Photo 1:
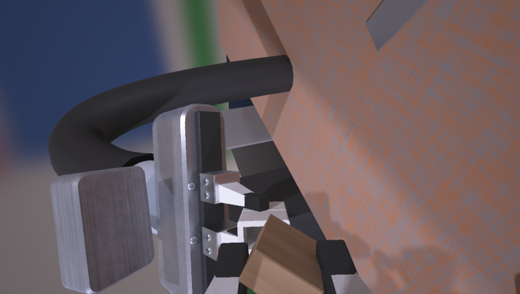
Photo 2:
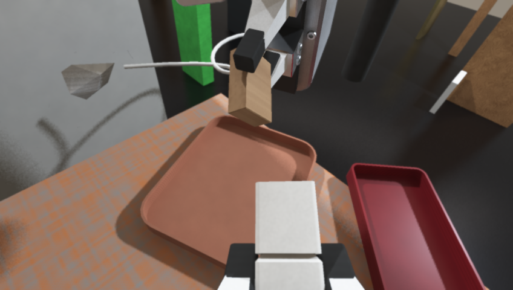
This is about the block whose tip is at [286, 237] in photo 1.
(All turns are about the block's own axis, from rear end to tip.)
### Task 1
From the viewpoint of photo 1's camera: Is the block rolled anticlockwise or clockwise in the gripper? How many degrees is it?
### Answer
31° clockwise
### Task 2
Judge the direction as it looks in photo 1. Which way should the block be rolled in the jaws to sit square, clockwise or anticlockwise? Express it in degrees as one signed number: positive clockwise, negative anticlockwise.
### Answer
-31
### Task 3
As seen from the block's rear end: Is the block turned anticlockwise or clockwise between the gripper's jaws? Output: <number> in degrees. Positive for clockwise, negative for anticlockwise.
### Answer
31
